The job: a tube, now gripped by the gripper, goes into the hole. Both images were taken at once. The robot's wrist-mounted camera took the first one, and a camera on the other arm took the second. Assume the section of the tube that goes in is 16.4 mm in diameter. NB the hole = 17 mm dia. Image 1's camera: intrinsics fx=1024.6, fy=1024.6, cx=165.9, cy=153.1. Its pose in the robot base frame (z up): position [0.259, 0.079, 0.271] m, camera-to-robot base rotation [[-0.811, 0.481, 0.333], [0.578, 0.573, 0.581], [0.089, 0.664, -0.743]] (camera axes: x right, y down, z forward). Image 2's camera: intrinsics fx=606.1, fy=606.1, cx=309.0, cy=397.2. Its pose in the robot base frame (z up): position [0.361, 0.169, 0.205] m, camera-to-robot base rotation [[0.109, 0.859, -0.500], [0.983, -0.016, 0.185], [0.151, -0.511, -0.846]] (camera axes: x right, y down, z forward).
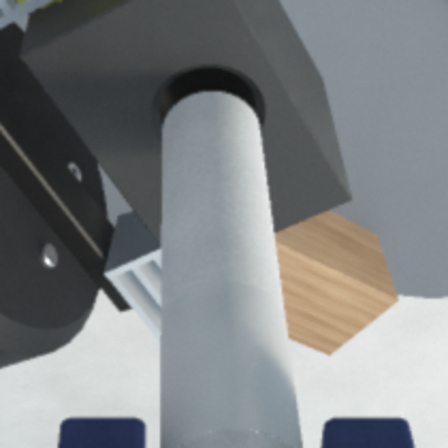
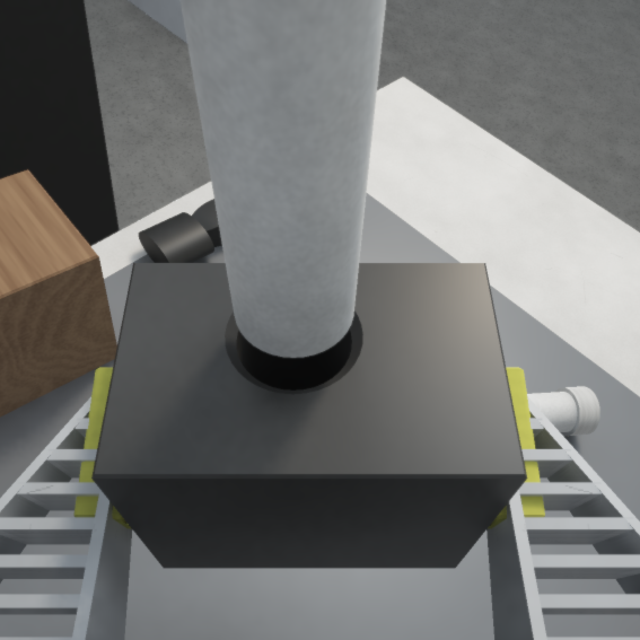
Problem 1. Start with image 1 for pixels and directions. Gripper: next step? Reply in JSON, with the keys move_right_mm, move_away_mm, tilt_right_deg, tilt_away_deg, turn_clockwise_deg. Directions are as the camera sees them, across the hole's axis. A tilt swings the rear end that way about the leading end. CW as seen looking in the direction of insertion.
{"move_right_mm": -0.3, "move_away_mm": 0.0, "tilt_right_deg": 0, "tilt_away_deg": 0, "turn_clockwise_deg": 0}
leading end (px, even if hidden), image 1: (210, 129)
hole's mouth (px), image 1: (208, 114)
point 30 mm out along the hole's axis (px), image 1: (214, 222)
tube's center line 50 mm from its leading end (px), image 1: (224, 343)
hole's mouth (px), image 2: (294, 334)
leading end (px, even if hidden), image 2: (294, 312)
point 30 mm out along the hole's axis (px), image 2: (287, 160)
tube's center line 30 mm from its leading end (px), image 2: (287, 115)
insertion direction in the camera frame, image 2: [0.00, 0.50, 0.86]
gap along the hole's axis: 4.9 mm
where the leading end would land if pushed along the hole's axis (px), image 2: (295, 333)
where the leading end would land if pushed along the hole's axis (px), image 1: (209, 114)
